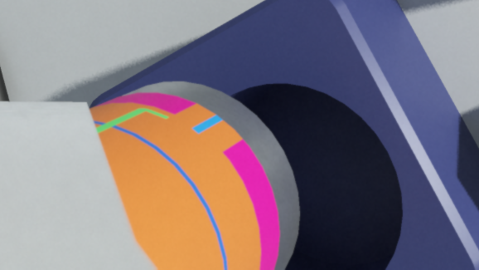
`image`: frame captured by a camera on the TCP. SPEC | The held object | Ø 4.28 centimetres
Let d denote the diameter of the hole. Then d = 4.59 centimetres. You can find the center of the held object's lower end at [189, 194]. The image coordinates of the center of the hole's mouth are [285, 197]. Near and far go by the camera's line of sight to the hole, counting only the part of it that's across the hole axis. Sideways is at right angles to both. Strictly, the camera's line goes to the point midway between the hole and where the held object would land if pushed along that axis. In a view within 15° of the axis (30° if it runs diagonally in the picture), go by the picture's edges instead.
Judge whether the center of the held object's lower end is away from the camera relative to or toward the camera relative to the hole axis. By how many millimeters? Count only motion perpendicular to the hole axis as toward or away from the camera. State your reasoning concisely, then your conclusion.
Leading end at [189, 194], hole at [285, 197]
Gap along the axis ≈ 23.8 mm
Pushed straight in, it lands at [239, 168]
Its miss has a component of 24.2 px away from the camera
Scale that way ≈ 4.5 px/mm
Offset = 24.2 / 4.5 = 5.4 mm
So: away, 5.4 mm
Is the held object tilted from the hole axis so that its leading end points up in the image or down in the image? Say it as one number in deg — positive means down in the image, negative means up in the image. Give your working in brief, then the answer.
Leading end at [189, 194]
20 mm back along its center line: [140, 228]
If it were straight, that would be at [137, 220]
The difference has a component of 7.8 px down in the image
At about 6.17 px/mm, that's 7.8 / 6.17 = 1.3 mm
Its tail end leans asin(1.3 / 20) = 4° that way, so its leading end points up in the image
So: -4
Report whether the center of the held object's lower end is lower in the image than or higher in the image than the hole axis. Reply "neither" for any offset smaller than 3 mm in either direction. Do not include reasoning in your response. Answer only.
higher
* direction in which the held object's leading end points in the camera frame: [0.50, -0.13, 0.86]
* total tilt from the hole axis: 4°
